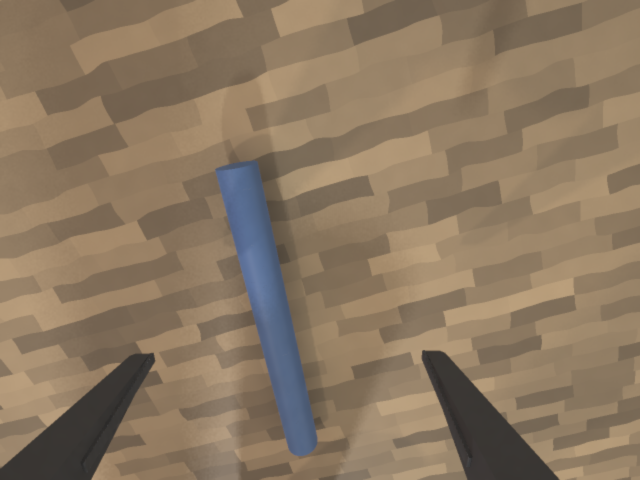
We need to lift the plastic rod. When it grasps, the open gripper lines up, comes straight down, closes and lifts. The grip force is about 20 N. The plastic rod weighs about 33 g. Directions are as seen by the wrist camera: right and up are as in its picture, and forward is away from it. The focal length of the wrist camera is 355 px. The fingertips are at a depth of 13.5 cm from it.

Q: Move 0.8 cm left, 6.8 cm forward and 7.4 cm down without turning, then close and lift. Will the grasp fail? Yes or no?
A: Yes

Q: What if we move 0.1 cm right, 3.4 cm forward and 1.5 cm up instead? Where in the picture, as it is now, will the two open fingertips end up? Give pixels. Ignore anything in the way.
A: (190, 302) and (403, 300)

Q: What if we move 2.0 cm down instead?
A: (154, 410) and (421, 407)
